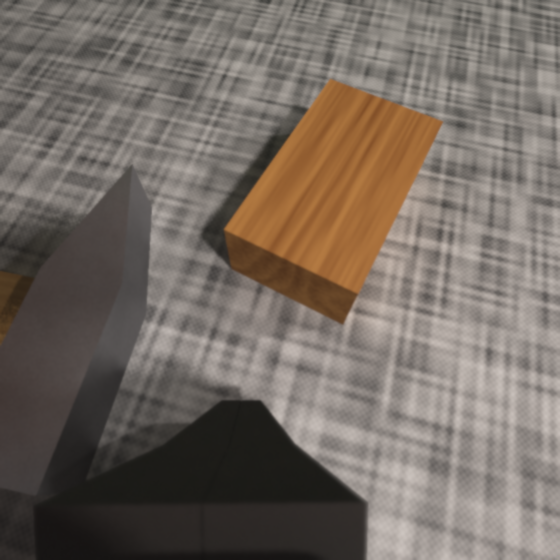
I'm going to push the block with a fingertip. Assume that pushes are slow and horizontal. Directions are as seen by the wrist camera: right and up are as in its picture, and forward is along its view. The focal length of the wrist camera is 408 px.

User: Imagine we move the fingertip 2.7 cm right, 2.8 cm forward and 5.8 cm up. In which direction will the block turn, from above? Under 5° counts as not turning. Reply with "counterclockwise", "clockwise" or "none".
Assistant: none
